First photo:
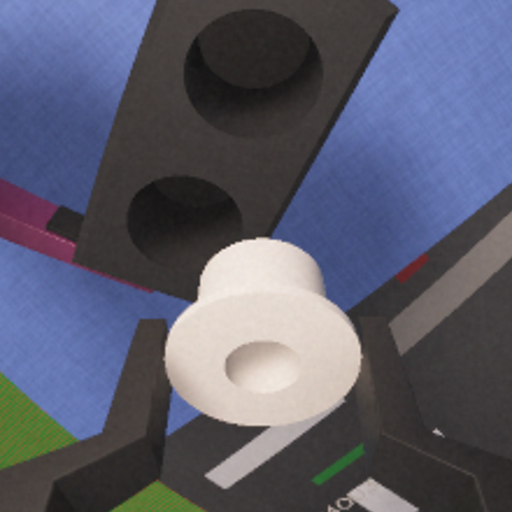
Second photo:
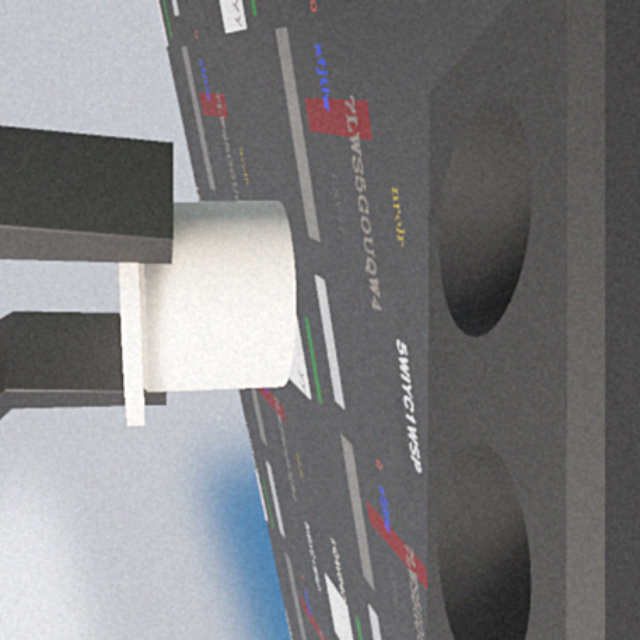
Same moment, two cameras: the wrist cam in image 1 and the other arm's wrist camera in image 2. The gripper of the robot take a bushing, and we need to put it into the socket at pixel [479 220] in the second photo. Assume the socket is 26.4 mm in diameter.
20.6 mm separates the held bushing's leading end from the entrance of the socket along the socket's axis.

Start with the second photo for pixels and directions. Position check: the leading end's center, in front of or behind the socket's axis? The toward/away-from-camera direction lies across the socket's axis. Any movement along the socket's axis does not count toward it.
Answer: behind
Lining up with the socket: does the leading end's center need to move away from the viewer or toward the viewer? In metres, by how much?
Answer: toward, 0.014 m
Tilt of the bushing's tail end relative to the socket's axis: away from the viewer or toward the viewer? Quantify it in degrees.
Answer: toward, 2°
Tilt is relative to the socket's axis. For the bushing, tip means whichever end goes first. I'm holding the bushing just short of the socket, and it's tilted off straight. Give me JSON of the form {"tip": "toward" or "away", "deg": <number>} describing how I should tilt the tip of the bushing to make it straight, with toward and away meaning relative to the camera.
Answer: {"tip": "toward", "deg": 2}
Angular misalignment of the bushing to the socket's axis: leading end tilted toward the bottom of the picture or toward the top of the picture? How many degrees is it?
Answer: up, 3°
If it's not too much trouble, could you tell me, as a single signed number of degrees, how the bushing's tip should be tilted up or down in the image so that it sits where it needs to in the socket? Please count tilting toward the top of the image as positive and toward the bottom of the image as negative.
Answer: -3°
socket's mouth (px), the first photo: [184, 226]
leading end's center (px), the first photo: [261, 290]
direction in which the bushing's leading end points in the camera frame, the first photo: [0.00, -0.55, 0.84]
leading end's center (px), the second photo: [277, 294]
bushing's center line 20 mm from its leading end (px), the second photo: [123, 298]
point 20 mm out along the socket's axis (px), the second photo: [305, 215]
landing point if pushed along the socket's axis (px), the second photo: [432, 297]
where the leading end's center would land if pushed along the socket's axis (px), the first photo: [261, 227]
